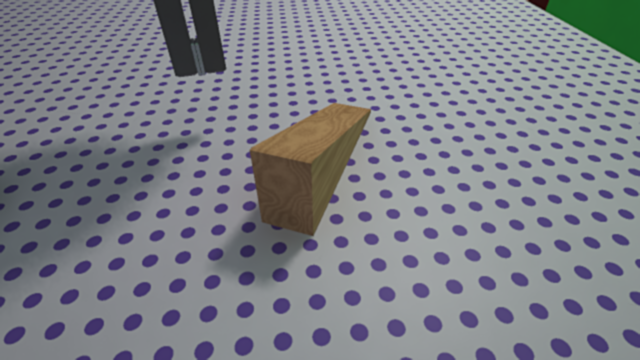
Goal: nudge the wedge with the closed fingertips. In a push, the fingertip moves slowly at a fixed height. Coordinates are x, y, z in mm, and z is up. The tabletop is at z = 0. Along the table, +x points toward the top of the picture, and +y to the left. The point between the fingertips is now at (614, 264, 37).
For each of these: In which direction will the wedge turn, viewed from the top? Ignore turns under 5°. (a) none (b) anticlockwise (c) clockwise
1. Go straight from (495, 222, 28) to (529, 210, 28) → a
